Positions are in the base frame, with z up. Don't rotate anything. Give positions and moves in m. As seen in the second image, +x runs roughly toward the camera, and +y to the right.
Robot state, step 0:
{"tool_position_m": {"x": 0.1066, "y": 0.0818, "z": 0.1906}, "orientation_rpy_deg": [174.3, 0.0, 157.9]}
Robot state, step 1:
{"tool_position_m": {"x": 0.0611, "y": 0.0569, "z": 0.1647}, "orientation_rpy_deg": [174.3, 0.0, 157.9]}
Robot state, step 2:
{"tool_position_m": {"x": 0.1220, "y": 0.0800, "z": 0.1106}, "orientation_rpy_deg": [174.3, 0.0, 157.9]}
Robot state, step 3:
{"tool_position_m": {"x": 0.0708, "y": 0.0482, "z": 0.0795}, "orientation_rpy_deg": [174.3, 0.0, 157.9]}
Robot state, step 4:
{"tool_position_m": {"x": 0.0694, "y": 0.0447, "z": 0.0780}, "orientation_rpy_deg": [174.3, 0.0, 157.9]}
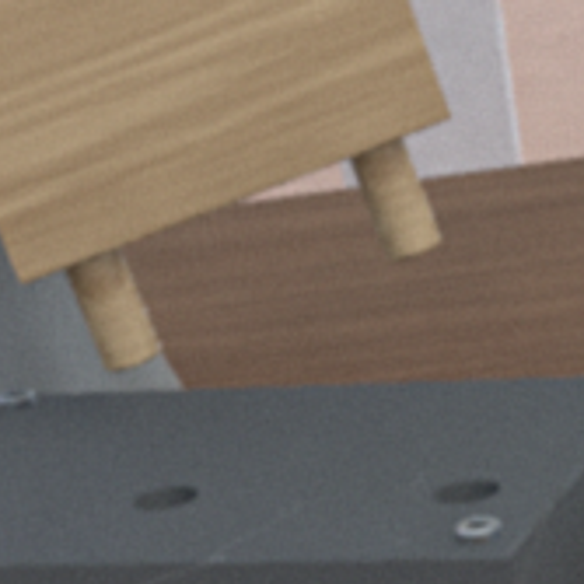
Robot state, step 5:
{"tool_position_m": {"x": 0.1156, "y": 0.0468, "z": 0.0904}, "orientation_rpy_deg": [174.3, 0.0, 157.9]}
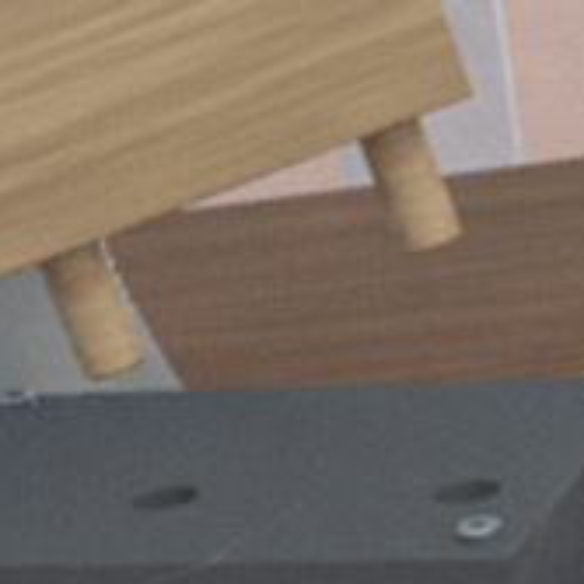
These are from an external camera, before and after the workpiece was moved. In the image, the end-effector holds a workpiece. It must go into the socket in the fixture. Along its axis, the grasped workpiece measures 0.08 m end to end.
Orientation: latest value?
[174.3, 0.0, 157.9]
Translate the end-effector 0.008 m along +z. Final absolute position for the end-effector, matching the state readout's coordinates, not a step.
{"x": 0.1156, "y": 0.0468, "z": 0.0984}
